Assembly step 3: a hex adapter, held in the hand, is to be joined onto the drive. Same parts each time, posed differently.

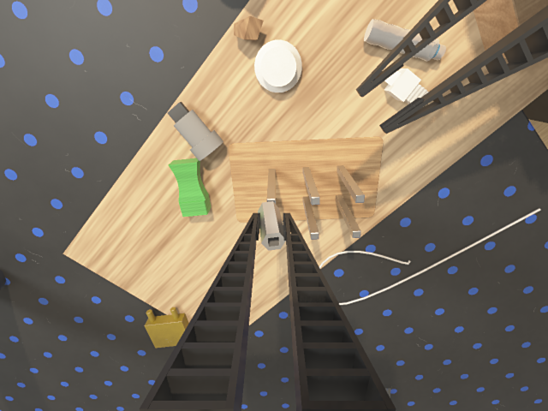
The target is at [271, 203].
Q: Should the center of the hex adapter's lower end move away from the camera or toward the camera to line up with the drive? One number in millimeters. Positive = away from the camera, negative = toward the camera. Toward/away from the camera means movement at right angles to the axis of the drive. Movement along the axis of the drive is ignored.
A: 0
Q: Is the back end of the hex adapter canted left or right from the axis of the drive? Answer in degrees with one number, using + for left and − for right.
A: -6.4
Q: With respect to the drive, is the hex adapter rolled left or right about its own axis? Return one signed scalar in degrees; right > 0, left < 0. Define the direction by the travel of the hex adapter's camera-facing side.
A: -1.5

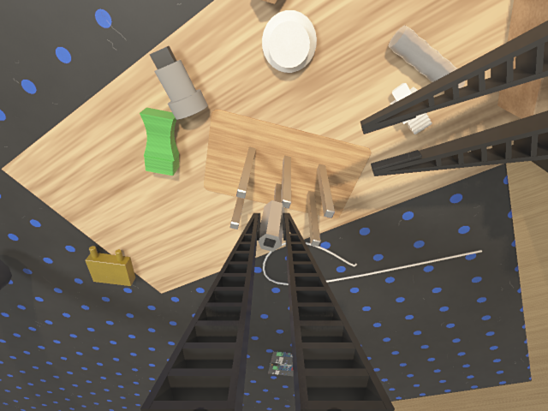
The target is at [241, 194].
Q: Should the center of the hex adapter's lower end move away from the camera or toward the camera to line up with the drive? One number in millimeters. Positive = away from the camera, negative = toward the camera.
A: -5
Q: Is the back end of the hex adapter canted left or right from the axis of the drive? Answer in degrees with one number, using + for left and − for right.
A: 2.6
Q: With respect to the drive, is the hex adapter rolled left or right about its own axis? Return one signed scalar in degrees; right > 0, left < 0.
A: 1.7

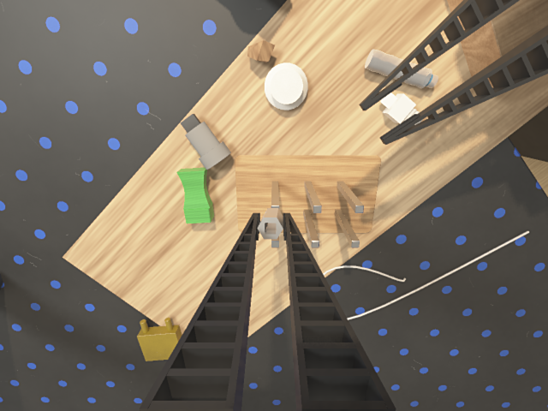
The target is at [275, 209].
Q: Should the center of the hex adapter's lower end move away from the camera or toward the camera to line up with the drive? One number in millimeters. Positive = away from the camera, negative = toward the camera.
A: 2
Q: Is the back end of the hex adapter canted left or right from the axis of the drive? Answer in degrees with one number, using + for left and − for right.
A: 2.5
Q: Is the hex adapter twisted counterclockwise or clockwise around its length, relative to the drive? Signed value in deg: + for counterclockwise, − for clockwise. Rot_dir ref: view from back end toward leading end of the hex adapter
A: 0.0

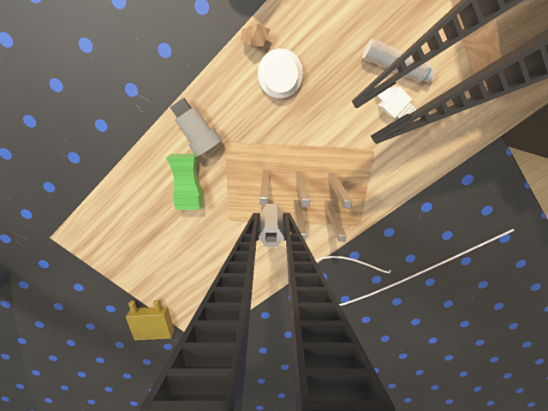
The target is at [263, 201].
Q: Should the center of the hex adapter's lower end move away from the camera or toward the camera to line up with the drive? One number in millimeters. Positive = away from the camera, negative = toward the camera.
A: 1
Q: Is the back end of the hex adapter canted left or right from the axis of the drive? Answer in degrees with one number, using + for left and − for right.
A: 0.1
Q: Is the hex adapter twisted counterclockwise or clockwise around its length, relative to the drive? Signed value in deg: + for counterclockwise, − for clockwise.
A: 2.4

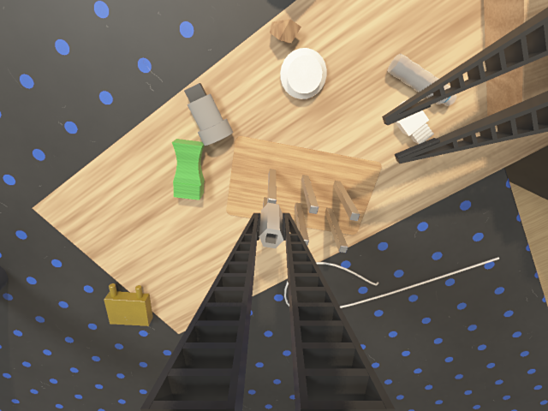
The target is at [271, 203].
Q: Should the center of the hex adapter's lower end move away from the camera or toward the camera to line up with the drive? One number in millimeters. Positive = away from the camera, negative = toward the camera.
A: 0
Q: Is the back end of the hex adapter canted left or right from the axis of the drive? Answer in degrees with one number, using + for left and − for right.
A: 0.1
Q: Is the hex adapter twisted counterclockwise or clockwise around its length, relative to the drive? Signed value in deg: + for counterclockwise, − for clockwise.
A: 0.0

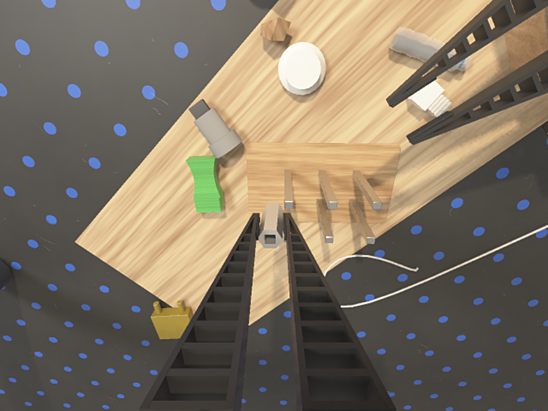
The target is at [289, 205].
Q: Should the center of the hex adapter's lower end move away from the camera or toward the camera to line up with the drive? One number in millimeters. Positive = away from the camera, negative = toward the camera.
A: 1
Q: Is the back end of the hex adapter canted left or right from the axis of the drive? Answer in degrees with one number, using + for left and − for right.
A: 1.9
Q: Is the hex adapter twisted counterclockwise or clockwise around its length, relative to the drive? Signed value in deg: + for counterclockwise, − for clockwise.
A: 0.0

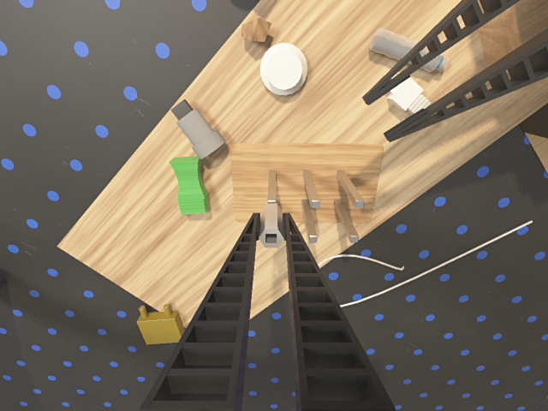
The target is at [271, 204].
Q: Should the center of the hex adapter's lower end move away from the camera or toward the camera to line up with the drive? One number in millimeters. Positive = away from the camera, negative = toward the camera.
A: 0
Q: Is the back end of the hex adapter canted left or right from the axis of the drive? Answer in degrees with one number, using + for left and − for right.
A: 0.0
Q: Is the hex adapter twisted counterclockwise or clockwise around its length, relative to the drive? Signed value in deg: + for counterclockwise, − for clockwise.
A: 0.0

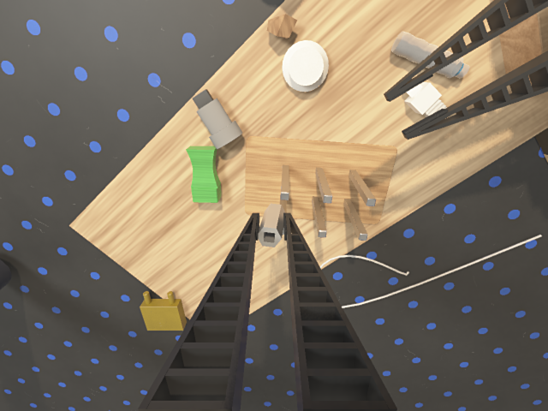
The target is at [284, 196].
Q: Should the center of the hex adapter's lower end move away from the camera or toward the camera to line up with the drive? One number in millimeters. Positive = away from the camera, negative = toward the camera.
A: -5
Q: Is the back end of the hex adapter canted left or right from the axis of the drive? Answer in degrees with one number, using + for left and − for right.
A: 3.8
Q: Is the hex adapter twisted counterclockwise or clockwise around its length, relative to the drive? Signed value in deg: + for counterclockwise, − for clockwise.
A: -0.8
